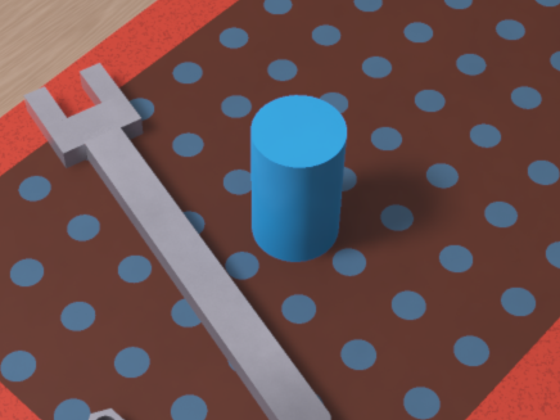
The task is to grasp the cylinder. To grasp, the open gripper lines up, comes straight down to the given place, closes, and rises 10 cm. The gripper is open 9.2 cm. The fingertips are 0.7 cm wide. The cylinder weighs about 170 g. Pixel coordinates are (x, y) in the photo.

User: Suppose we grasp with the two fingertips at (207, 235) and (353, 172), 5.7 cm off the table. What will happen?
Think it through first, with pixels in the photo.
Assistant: Way in: clear.
The fingers overlap it by 3.0 cm from their tips.
They meet a corner or a slope.
That's too steep for friction to hold.
Answer: It slips out as the fingers close.
